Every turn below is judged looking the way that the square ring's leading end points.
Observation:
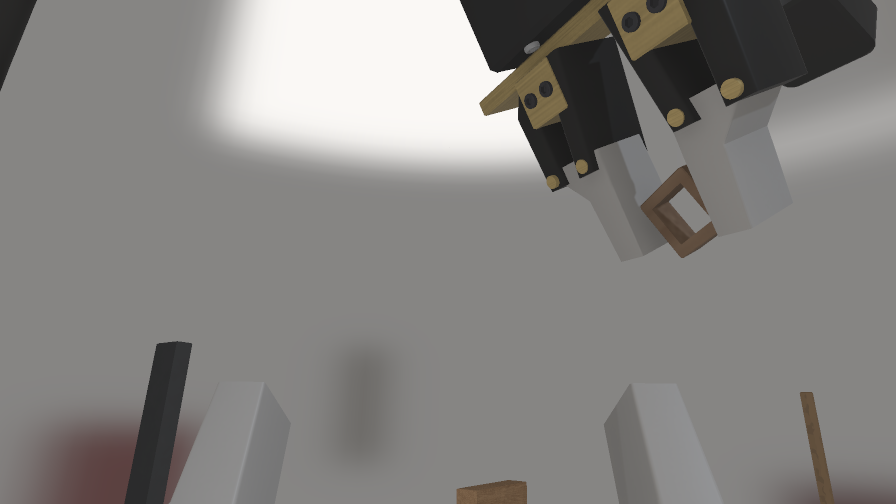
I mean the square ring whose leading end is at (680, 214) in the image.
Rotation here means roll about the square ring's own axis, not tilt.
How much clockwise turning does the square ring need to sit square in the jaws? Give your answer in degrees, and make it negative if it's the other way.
-20
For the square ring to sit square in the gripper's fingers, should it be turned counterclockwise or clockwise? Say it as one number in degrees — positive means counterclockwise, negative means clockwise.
20
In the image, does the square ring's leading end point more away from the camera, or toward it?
toward
